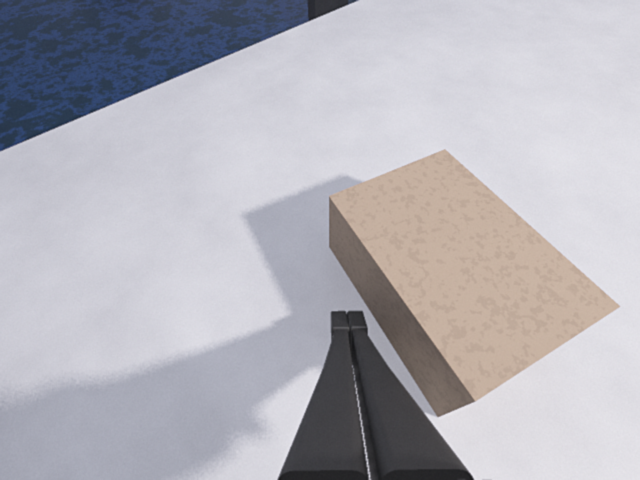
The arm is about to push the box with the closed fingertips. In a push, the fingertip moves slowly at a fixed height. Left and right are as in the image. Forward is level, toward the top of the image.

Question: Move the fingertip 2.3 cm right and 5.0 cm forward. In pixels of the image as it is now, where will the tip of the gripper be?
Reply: (382, 244)

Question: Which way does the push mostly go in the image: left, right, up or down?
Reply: up

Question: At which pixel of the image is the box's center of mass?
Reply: (441, 270)

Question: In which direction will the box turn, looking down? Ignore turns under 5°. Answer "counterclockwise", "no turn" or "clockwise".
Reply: clockwise

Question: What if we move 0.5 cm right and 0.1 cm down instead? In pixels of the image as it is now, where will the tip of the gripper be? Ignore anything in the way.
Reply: (356, 328)

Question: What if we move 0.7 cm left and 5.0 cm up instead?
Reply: (334, 282)

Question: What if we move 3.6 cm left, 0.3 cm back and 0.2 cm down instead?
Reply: (274, 336)
